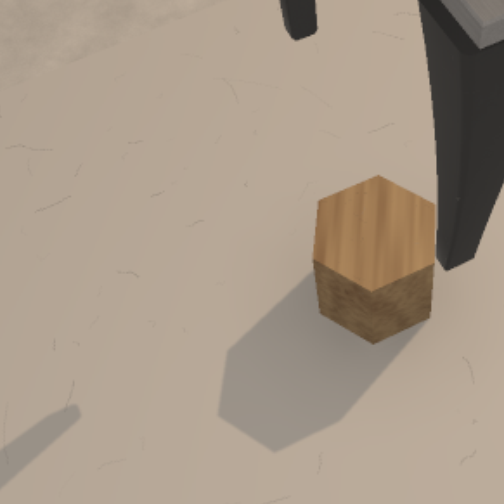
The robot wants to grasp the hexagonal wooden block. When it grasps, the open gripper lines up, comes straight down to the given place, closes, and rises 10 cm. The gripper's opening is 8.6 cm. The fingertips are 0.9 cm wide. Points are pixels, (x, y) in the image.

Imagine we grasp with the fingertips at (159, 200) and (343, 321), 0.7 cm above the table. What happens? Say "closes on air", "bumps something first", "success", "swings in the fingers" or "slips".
bumps something first
